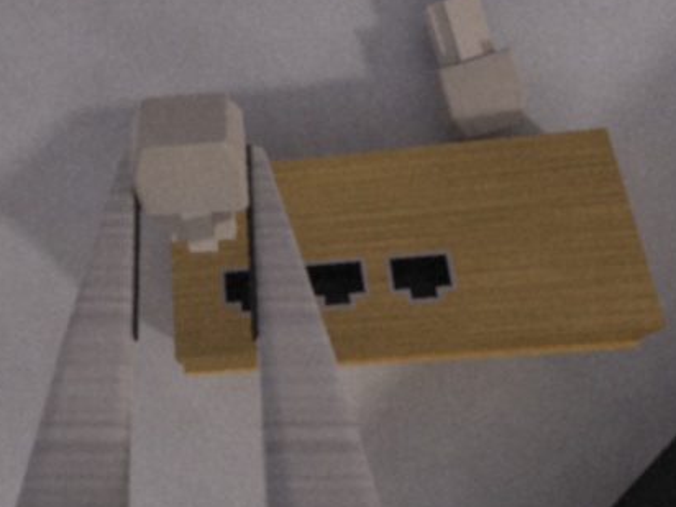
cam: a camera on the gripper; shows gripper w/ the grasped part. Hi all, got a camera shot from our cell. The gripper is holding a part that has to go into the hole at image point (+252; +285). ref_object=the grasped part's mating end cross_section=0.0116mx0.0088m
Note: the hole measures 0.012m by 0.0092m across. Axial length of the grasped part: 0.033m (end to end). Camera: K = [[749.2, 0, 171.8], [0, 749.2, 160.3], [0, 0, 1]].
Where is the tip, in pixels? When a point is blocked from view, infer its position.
(203, 225)

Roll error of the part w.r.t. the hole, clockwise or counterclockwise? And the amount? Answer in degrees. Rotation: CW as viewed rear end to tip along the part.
clockwise, 1°

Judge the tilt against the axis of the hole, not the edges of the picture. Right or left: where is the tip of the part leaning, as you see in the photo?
left

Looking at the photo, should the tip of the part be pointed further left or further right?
It should be pointed further right.

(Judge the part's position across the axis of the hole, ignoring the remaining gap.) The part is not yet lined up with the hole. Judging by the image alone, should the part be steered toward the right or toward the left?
Toward the right

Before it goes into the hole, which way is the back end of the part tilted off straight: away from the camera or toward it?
The back end is tilted 9° away from the camera.

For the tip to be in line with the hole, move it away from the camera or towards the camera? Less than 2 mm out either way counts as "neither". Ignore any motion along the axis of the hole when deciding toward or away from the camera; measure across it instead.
towards

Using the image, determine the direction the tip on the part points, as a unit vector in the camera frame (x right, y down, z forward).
[0.13, 0.55, 0.82]

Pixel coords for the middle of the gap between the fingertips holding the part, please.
(193, 150)
